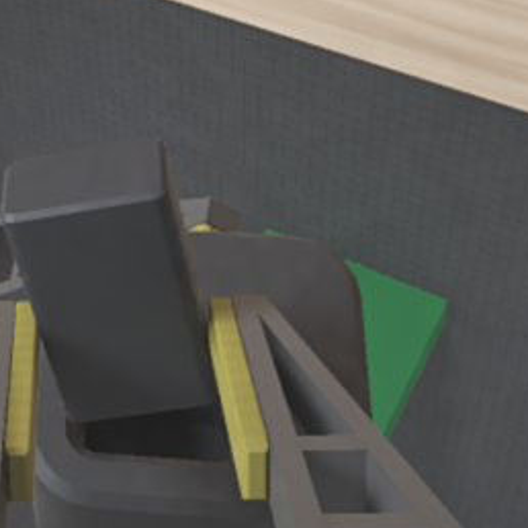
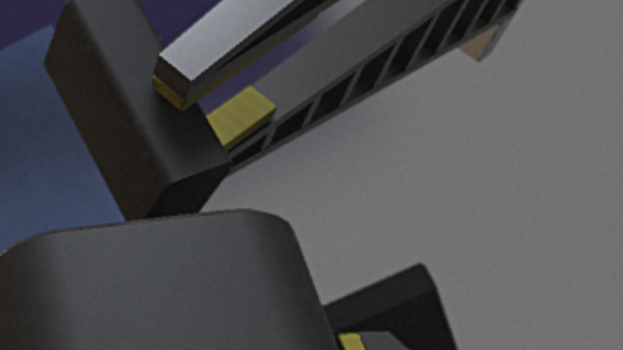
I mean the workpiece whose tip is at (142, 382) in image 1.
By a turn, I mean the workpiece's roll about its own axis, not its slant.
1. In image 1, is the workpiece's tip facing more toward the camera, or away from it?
away

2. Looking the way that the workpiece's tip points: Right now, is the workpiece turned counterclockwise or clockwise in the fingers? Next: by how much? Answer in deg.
2° clockwise

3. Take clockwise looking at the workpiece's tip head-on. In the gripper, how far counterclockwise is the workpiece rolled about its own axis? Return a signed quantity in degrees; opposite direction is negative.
2

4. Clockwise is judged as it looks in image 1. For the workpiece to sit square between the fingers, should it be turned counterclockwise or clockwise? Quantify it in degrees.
2° counterclockwise

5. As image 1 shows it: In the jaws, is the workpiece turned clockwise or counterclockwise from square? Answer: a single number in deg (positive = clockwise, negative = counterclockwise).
2
